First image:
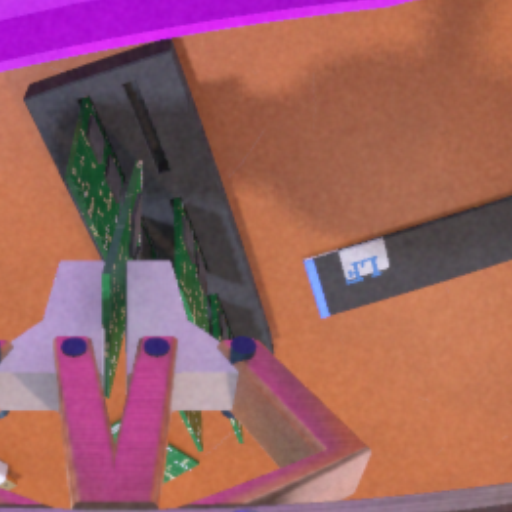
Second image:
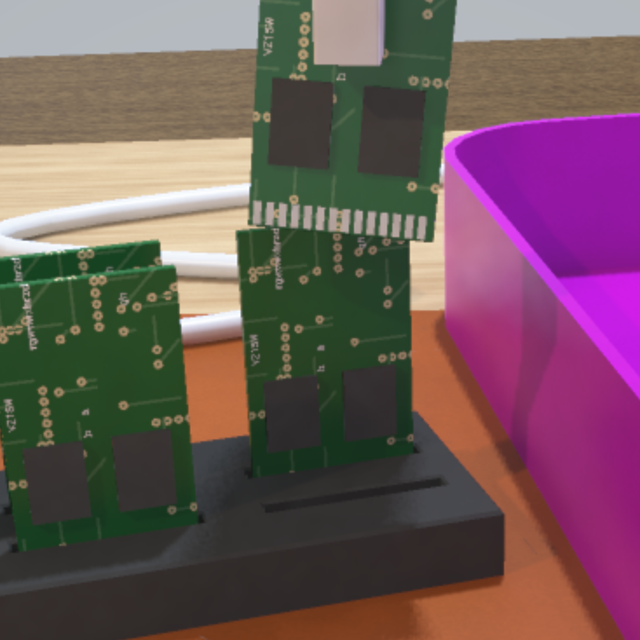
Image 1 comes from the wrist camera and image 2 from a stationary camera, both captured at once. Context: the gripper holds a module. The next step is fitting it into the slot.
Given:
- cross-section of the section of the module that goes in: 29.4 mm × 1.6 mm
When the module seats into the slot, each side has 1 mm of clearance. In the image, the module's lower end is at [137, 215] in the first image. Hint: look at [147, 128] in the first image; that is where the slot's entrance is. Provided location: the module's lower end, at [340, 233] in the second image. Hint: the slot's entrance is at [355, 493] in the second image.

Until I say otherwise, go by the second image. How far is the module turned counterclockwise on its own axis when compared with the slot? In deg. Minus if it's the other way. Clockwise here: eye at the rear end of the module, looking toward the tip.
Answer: -21
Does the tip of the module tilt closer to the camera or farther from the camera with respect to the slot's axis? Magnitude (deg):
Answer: Closer, 5 degrees
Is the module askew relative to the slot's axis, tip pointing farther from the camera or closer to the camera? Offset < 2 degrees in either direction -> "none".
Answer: Closer
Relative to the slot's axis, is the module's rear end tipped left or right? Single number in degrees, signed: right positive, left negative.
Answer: 6
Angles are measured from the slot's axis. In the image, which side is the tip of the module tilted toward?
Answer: Left
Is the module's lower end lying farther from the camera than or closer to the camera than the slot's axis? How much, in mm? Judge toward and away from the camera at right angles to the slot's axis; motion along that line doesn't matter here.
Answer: Farther, 1.7 mm
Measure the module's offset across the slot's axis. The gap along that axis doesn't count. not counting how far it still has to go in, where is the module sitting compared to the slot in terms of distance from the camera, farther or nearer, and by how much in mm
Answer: farther, 1.7 mm
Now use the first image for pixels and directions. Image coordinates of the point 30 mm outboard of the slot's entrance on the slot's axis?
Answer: [145, 180]
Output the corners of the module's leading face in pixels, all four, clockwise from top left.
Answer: [136, 160], [143, 160], [139, 266], [133, 266]
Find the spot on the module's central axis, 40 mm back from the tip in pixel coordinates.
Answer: [113, 311]
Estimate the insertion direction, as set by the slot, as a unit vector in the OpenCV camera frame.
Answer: [0.05, -0.61, 0.79]
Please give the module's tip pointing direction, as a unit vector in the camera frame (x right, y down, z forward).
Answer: [0.15, -0.52, 0.84]
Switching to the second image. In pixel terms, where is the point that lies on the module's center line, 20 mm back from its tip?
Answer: [350, 103]
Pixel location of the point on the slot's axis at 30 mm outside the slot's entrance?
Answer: [349, 325]
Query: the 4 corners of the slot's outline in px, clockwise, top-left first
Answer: [262, 502], [439, 475], [446, 484], [267, 511]
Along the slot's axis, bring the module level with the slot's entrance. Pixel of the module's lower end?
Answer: [350, 489]
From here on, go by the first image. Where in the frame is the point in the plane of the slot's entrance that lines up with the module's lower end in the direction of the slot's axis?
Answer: [142, 131]
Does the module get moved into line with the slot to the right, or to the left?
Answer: right
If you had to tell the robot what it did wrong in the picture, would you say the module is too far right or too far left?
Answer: I'd say it's too far left.
